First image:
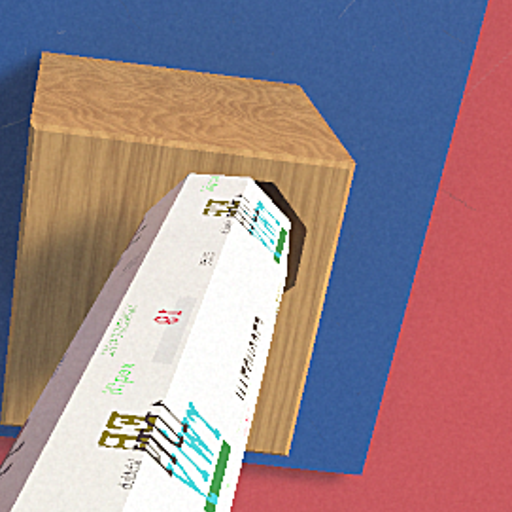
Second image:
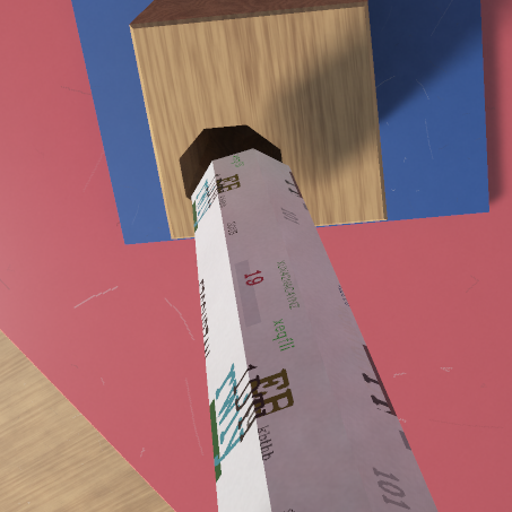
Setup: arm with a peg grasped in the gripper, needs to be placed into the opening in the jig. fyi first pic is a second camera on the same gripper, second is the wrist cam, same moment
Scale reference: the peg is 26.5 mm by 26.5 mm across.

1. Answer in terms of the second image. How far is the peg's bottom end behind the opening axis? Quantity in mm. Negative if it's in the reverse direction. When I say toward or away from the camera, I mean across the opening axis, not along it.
1.6
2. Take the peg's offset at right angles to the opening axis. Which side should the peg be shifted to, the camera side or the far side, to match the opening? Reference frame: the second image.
The camera side, 1.6 mm.
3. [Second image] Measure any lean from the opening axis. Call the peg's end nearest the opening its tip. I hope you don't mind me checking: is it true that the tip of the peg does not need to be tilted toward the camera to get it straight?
No
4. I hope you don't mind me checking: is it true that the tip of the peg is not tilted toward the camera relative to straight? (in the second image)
Yes
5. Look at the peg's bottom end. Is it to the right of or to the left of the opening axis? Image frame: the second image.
Right
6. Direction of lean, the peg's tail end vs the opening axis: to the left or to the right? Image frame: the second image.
Right
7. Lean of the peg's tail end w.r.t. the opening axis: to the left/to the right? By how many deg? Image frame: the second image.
Right, 11 degrees
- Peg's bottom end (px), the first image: (216, 245)
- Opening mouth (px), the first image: (230, 249)
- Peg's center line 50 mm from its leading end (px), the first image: (170, 359)
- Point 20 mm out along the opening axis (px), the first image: (242, 286)
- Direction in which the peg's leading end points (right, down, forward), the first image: [0.22, -0.49, 0.84]
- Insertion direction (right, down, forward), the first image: [-0.01, -0.48, 0.88]
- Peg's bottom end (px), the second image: (246, 199)
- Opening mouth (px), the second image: (232, 173)
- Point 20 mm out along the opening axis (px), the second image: (222, 208)
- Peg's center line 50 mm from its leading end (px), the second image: (271, 296)
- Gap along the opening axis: 9.4 mm
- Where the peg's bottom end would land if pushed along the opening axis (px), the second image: (250, 183)
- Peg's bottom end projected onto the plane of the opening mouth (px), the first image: (211, 229)
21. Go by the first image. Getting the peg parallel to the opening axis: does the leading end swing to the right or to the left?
Left
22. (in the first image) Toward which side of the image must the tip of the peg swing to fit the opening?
Left
